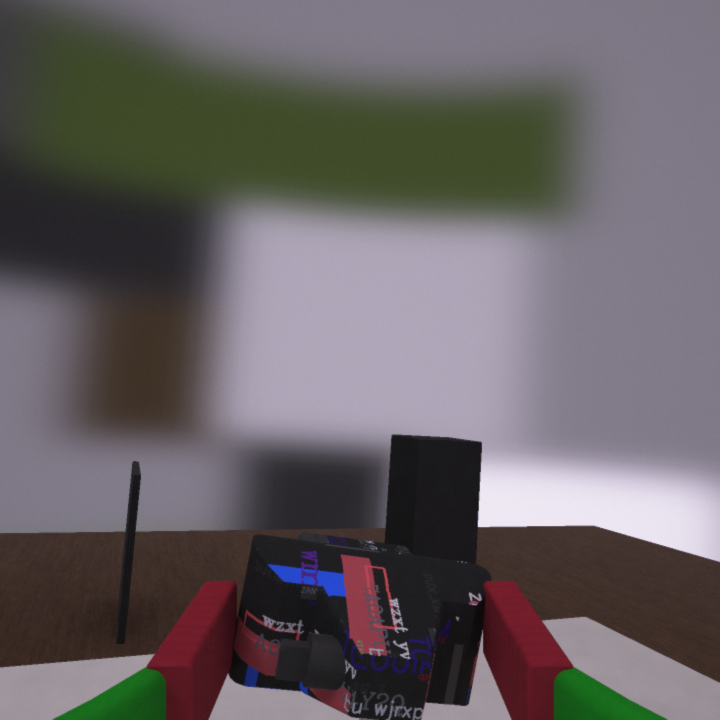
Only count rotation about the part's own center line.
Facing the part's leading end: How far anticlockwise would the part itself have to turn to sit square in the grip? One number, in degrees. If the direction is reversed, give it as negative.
-11.0
